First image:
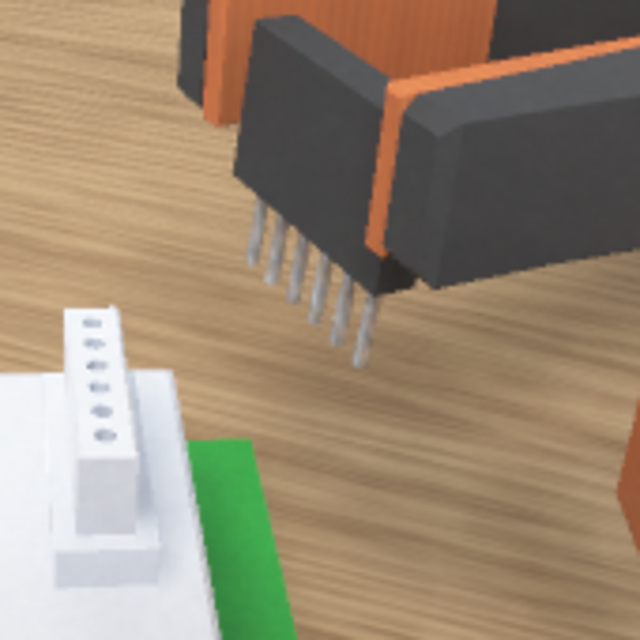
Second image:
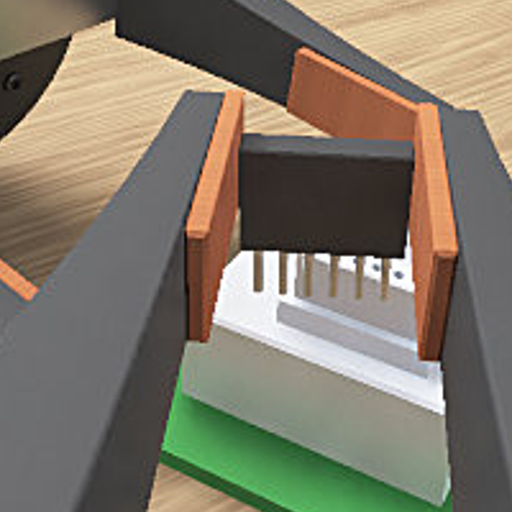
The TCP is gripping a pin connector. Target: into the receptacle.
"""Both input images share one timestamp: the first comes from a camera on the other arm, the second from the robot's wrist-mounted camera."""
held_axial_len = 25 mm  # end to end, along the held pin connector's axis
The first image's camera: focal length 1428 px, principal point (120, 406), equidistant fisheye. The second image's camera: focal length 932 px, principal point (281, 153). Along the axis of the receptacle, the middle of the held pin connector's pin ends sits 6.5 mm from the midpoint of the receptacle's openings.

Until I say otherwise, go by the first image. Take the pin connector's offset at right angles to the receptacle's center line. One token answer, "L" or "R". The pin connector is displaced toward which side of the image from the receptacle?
R
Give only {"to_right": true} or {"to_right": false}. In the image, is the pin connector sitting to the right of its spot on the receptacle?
{"to_right": true}
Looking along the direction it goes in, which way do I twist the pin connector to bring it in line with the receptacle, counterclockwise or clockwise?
Twist it 24° clockwise.
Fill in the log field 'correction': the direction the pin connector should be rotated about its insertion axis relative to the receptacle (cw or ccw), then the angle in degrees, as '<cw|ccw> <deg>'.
cw 24
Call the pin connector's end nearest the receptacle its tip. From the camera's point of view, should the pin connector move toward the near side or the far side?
Toward the near side.
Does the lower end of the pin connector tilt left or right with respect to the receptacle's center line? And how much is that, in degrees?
left, 4°
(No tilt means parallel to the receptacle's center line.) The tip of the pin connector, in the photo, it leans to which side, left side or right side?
left
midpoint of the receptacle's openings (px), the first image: (98, 374)
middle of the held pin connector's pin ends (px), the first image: (303, 310)
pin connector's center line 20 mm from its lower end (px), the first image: (340, 114)
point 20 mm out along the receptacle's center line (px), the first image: (102, 184)
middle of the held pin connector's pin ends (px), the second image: (320, 294)
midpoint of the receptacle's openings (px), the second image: (368, 263)
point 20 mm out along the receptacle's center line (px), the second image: (380, 154)
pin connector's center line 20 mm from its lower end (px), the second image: (325, 175)
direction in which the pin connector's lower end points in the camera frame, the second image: [-0.01, 0.84, 0.54]
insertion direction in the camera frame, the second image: [-0.04, 0.87, 0.49]
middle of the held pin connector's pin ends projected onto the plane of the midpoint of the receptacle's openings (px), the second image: (317, 330)
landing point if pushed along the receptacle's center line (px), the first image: (296, 367)
